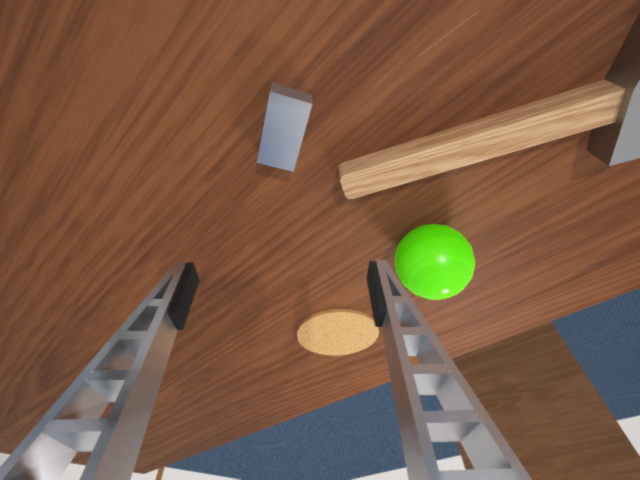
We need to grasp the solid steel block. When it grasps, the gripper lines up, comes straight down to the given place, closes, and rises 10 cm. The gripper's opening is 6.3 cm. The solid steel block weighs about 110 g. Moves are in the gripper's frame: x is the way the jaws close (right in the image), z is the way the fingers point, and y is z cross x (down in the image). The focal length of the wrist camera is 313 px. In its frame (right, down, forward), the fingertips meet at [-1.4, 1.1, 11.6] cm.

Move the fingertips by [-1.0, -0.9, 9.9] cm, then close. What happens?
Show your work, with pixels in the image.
Open fingertips: [221, 133] and [329, 133]
Their height above the table: 0.8 cm
Way in: clear.
The fingers overlap it by 0.7 cm from their tips.
Width at the pads: 2.5 cm
Once gripped, the pads press on it about 15° from head-on.
Weight: about 110 g
Center of mass: [283, 129], 0.2 cm horizontally from the middle of where it's gripped
The pads can hold that.
Answer: It's held firmly, and lifts cleanly.

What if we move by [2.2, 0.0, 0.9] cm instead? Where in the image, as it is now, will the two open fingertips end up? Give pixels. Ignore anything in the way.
[260, 252] and [420, 251]

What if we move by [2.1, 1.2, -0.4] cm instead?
[256, 297] and [417, 296]

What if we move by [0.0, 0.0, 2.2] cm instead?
[210, 231] and [360, 230]

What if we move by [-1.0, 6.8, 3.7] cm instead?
[223, 300] and [328, 299]

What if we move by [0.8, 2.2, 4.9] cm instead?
[246, 228] and [364, 228]

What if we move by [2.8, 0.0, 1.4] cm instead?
[276, 243] and [431, 242]

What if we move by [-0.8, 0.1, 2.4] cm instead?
[192, 229] and [341, 228]

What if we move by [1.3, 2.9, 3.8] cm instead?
[254, 252] and [374, 252]
